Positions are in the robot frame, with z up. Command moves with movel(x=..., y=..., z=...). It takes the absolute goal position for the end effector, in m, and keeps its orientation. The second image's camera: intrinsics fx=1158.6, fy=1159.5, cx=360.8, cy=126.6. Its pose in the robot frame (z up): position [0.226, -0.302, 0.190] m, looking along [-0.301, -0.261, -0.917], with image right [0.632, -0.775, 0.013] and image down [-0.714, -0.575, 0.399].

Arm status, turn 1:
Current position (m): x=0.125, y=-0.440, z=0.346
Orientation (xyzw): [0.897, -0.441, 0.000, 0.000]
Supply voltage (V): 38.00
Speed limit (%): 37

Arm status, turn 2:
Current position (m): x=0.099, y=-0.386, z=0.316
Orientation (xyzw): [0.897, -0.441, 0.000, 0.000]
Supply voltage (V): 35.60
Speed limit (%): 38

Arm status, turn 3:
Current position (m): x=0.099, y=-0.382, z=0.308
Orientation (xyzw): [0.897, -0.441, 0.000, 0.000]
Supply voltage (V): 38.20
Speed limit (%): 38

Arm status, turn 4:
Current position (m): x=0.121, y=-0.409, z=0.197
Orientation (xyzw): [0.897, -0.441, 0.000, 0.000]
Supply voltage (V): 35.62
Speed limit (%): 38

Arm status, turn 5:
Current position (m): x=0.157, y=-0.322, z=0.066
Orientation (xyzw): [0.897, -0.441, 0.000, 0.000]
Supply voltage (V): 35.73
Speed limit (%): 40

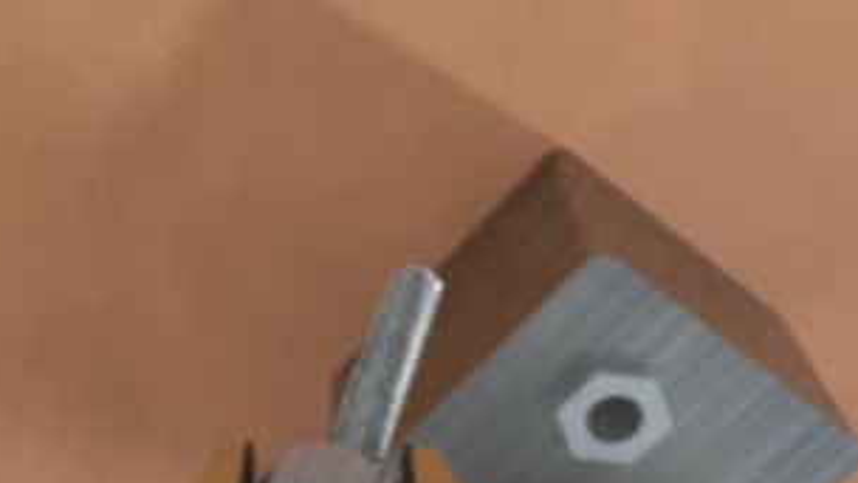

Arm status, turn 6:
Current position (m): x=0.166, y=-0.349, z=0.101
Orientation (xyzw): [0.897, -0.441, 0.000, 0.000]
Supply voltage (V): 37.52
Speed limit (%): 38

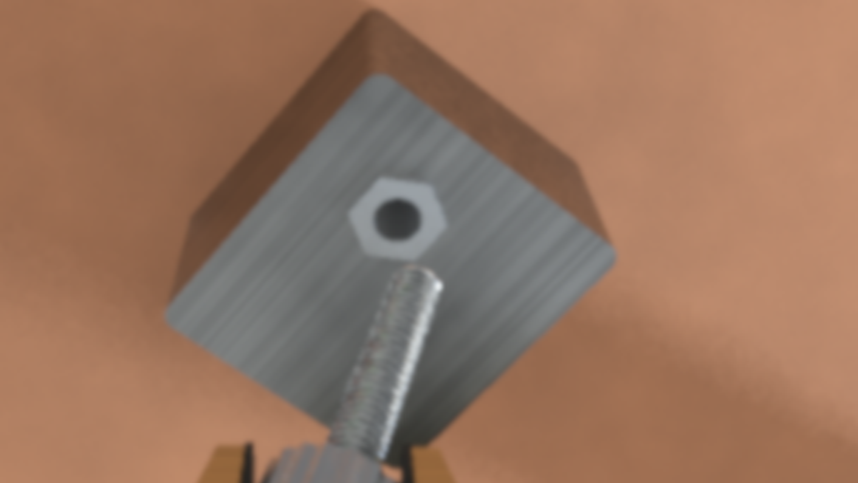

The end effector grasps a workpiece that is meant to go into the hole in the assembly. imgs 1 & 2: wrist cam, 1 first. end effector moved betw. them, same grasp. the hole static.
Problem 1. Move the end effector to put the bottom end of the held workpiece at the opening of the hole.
movel(x=0.156, y=-0.357, z=0.061)

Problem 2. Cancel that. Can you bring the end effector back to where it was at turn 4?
movel(x=0.121, y=-0.409, z=0.197)

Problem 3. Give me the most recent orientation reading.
[0.897, -0.441, 0.000, 0.000]
